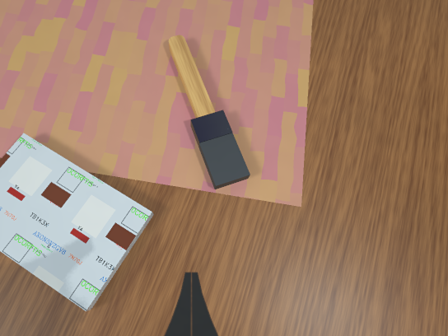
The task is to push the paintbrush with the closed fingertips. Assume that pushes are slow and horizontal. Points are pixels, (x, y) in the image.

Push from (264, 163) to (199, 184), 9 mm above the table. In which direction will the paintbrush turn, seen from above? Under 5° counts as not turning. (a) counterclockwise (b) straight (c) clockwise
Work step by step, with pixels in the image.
In the image, it goes mostly left.
The center of mass is at (205, 115).
The push's line passes below the center of mass.
Pushing left, below the center of mass, turns it clockwise.
Answer: c
